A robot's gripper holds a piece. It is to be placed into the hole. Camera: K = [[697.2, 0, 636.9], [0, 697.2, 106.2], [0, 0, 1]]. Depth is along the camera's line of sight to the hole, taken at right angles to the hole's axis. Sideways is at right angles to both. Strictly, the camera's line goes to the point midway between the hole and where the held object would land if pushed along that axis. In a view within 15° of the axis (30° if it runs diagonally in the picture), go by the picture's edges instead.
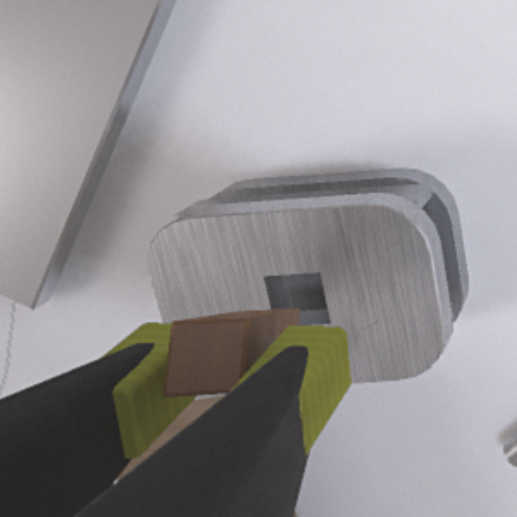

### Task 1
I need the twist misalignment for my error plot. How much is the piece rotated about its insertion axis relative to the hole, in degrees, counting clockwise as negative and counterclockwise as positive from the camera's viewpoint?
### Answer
-6°
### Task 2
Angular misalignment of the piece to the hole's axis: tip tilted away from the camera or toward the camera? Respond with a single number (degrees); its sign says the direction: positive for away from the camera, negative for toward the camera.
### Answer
29
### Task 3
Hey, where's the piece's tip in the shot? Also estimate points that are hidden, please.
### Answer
[268, 338]
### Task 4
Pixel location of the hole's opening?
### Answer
[297, 300]
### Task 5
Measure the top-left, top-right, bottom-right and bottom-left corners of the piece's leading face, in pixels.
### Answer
[243, 313], [297, 311], [293, 362], [238, 365]
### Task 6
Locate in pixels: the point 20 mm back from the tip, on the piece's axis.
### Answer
[234, 348]
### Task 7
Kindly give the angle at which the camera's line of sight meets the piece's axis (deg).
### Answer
15°
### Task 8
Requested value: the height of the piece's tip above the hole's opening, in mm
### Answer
14 mm
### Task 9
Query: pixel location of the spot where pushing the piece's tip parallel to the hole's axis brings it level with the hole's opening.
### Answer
[301, 301]
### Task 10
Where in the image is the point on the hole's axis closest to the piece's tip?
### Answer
[263, 337]
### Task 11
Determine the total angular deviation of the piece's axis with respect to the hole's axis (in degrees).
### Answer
31°
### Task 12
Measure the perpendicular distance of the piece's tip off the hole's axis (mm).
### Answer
1 mm
